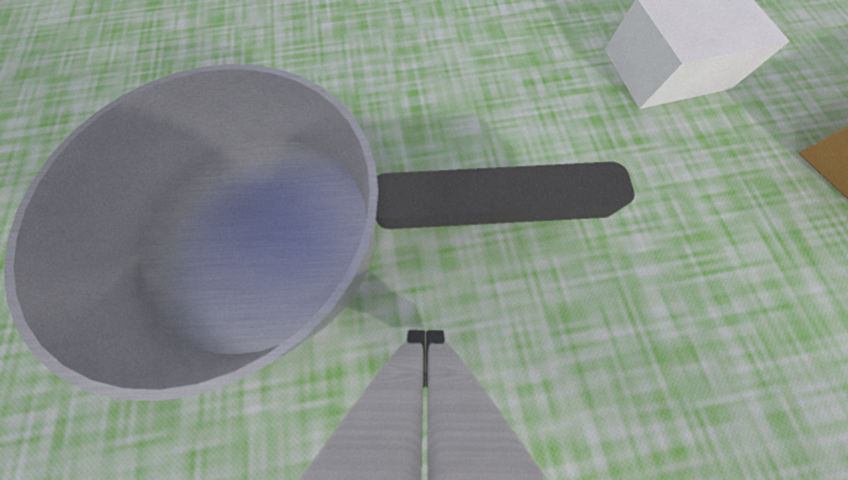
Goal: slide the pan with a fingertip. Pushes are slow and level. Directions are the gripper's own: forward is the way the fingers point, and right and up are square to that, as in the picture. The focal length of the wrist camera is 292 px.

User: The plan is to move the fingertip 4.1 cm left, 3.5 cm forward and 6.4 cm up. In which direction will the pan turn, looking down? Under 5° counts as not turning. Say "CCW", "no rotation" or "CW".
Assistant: CCW
